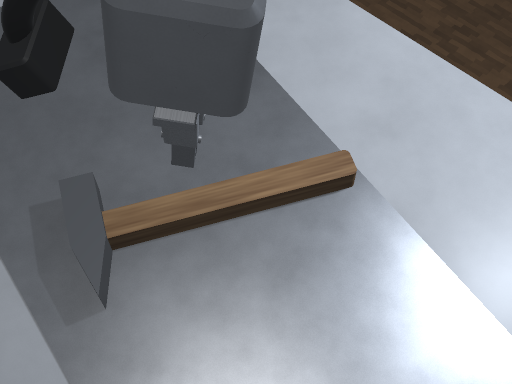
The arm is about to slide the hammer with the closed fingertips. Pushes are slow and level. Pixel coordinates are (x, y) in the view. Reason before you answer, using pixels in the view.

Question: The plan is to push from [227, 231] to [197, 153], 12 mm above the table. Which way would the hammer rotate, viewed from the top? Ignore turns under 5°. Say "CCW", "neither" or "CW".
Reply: Center of mass: [104, 226]
Looking along the push, its line passes 92 mm right of the center of mass.
Pushing on the right turns it counterclockwise.
Answer: CCW
